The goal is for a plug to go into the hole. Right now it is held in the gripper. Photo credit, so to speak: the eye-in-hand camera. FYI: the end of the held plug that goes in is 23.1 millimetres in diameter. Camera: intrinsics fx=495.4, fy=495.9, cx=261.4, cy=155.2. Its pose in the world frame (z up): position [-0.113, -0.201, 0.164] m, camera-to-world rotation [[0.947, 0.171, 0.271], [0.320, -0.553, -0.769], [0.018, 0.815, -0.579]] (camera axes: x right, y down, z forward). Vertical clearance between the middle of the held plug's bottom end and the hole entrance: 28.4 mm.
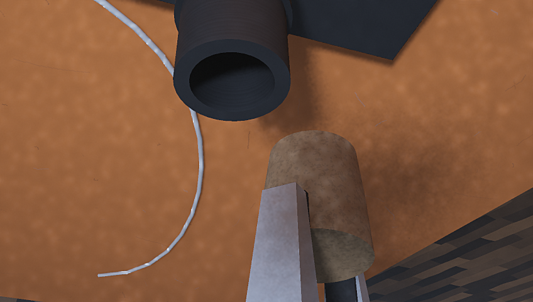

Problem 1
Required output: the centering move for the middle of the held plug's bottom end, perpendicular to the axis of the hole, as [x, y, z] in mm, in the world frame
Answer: [-17.6, -9.9, 0.0]
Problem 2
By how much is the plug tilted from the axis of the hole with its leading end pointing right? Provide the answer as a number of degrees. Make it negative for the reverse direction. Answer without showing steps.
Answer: 3.8
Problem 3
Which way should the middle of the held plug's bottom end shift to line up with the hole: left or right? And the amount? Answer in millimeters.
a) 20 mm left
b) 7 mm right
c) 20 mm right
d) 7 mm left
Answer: a
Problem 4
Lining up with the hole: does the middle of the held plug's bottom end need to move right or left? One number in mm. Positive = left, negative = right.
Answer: 20
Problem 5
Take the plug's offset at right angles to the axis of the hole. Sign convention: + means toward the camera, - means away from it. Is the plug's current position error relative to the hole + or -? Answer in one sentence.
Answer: The error is +.
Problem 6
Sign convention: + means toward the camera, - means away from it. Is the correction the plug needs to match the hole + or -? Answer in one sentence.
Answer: The correction is -.
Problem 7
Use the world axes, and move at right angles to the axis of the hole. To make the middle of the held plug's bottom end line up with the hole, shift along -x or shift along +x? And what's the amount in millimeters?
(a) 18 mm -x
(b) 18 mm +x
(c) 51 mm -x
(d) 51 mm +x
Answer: a
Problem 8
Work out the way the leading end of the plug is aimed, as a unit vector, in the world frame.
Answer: [0.08, -0.03, -1.00]
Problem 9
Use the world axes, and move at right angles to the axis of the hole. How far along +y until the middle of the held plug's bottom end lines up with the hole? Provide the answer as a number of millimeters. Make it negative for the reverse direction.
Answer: -10
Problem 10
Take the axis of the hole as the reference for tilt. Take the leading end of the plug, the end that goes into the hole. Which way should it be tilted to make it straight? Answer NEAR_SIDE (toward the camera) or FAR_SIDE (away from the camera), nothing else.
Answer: NEAR_SIDE
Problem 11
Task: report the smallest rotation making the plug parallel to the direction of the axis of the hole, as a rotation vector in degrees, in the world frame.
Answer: [2, 5, 0]
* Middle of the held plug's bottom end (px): (312, 158)
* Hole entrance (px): (232, 84)
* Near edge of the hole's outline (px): (228, 52)
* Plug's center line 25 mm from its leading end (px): (314, 253)
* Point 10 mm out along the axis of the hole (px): (231, 111)
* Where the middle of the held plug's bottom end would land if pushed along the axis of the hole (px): (304, 73)
